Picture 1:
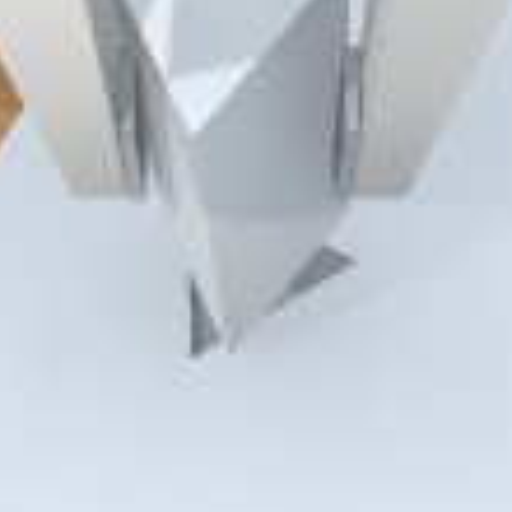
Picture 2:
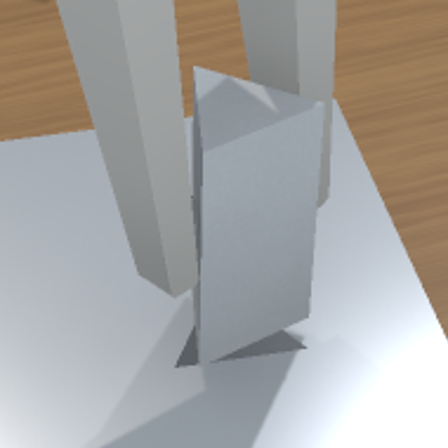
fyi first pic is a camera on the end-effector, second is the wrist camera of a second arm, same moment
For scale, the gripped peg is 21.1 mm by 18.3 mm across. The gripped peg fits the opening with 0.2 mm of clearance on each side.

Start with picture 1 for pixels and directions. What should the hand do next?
Turn the gripped peg 21° clockwise, as seen from its top. Then push it straight in.
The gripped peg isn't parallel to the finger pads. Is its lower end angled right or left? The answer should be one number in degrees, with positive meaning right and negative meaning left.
4
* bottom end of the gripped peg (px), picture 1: (244, 255)
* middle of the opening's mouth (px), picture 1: (245, 266)
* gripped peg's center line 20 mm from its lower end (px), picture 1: (231, 155)
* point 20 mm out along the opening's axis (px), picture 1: (233, 169)
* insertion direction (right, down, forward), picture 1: [0.06, 0.30, 0.95]
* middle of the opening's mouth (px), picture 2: (232, 331)
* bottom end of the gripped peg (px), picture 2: (233, 320)
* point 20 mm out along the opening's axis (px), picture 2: (235, 236)
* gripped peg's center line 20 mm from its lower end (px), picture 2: (236, 223)
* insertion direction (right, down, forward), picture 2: [0.02, 0.71, 0.70]
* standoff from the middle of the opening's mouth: 2.5 mm
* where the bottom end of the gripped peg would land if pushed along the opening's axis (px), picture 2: (232, 331)
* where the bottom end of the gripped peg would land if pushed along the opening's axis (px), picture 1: (245, 266)
